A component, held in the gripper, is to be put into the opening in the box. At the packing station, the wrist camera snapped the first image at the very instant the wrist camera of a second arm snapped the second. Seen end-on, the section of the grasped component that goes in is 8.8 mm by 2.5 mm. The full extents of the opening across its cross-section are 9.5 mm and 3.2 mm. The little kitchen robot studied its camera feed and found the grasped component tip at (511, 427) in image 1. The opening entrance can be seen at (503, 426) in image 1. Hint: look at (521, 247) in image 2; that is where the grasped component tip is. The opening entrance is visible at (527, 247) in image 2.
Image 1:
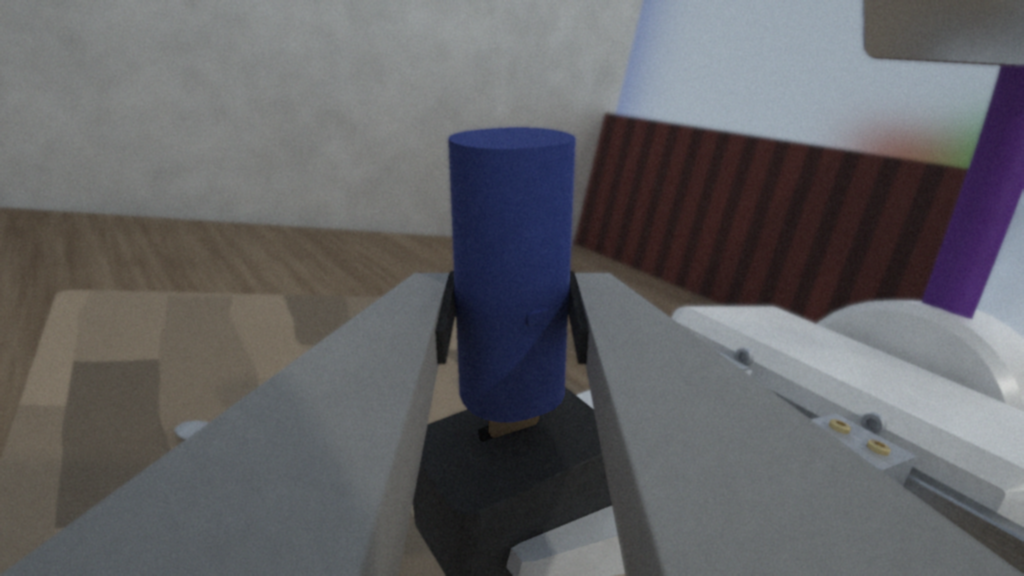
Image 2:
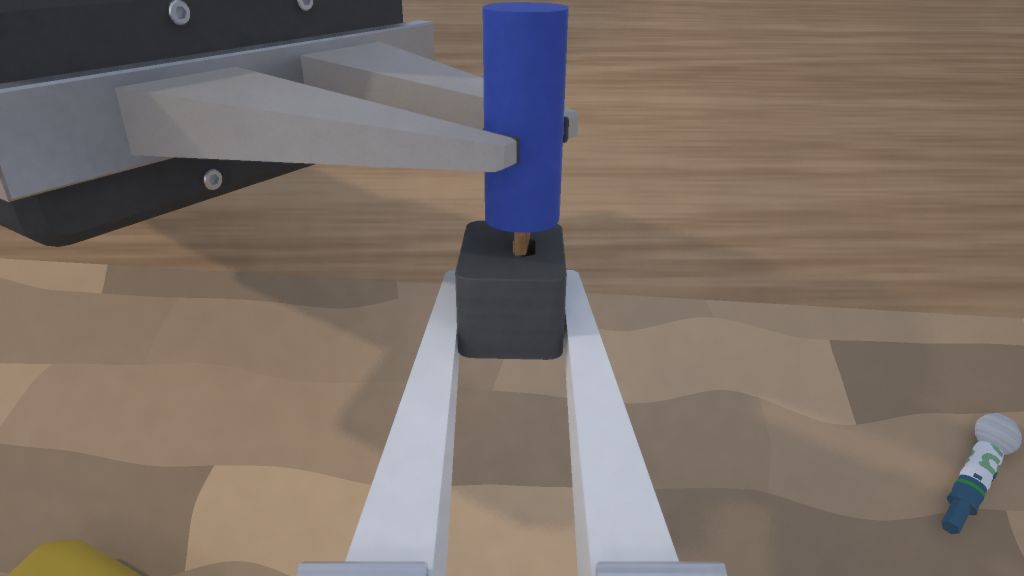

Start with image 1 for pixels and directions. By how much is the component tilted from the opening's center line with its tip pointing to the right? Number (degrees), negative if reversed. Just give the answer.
-1
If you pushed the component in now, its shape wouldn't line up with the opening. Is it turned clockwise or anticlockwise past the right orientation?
It's turned clockwise past it.
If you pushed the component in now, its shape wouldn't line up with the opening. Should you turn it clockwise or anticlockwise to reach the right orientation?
Turn it anticlockwise.
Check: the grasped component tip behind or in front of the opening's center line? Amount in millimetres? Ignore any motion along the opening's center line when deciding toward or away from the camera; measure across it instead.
0 mm
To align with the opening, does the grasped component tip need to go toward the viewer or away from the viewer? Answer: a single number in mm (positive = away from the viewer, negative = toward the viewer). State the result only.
0
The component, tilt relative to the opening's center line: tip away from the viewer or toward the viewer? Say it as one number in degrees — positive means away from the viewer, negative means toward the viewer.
-1
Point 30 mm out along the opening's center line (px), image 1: (498, 251)
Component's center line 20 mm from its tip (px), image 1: (511, 315)
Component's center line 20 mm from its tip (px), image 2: (523, 151)
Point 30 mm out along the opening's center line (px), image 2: (530, 97)
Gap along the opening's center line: 0 mm
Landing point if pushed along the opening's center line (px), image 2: (521, 248)
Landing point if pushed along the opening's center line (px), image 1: (512, 428)
